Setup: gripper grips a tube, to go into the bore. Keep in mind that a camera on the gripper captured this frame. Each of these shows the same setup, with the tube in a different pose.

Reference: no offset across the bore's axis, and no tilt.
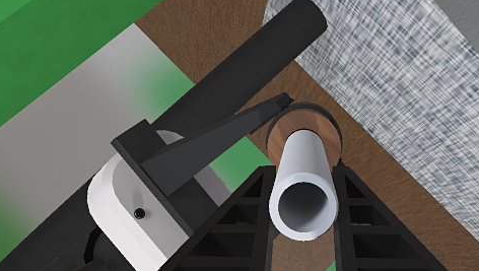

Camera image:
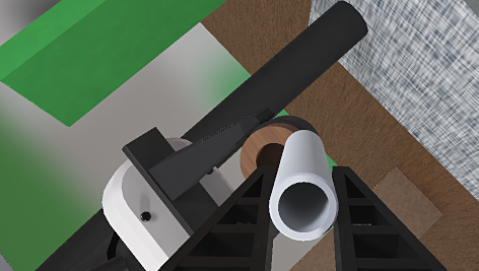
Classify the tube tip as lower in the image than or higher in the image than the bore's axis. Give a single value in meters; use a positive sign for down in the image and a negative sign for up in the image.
-0.0058
